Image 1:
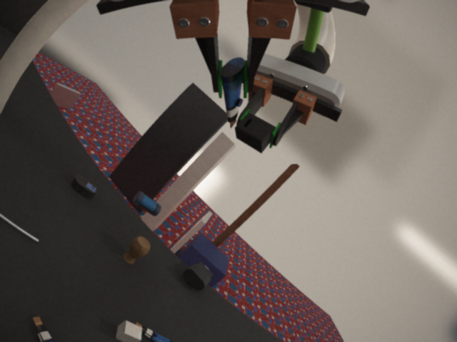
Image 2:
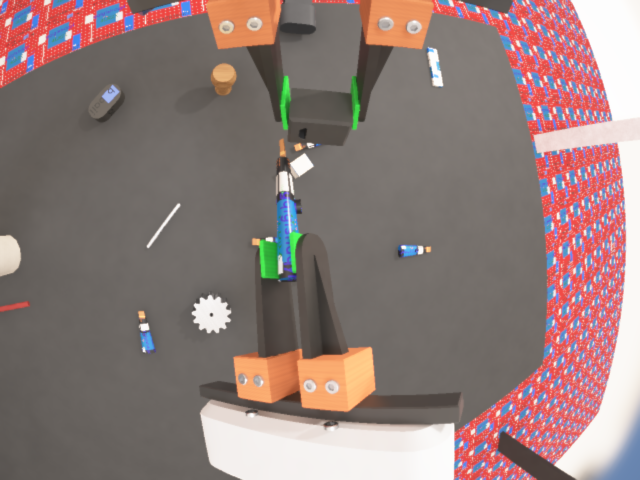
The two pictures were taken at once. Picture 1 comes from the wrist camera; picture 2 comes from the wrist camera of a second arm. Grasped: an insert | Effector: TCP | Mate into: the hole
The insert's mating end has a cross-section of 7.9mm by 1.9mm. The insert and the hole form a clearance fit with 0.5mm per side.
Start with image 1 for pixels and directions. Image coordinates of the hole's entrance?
(247, 122)

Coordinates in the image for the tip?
(232, 124)

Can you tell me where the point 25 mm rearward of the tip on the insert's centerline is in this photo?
(232, 103)

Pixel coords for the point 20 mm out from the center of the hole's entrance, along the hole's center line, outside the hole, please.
(246, 105)

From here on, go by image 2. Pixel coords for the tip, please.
(282, 143)

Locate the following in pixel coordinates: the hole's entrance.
(302, 133)

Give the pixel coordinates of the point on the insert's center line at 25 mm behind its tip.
(285, 197)

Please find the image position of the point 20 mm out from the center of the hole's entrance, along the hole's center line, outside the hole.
(300, 178)

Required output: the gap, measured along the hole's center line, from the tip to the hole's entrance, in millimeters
0.3

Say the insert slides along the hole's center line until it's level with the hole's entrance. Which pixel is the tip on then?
(282, 142)

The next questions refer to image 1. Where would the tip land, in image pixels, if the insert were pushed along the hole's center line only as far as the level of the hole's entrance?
(232, 124)

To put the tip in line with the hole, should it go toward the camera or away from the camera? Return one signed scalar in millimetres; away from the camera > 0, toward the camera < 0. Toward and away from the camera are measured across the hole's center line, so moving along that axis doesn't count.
0.4

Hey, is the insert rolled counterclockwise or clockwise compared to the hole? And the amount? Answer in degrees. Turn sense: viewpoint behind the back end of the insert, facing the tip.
6° counterclockwise

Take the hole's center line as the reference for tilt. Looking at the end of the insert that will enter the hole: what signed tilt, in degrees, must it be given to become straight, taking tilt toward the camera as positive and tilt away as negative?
3°

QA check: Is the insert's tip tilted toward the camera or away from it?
The tip is tilted 3° away from the camera.

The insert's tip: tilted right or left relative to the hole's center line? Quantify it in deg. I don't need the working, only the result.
6° left

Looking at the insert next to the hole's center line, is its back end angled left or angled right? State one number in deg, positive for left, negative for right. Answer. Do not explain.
-6

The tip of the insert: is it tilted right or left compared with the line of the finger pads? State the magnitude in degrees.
0°

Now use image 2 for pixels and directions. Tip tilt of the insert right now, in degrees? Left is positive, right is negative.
+6°

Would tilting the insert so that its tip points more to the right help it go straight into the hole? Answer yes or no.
yes
